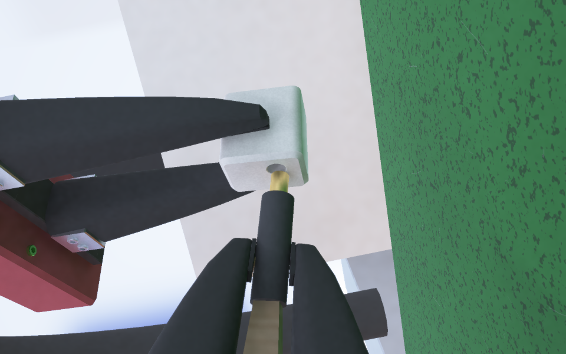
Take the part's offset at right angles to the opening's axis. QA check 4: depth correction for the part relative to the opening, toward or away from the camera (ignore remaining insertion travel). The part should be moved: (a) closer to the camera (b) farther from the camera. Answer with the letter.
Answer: a
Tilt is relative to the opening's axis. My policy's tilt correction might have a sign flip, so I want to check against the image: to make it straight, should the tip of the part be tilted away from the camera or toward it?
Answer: The tip should be tilted away from the camera.
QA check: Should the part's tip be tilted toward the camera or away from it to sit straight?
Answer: The tip should be tilted 2° away from the camera.
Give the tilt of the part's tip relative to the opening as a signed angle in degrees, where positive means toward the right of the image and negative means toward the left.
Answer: +5°
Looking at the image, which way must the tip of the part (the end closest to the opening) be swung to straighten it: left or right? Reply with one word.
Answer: left
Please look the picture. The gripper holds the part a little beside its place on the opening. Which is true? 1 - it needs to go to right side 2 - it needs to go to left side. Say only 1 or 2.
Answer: 2
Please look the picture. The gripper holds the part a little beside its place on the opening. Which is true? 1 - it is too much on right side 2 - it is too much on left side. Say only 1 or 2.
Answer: 1
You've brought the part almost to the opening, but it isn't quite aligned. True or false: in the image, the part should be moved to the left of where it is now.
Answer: True
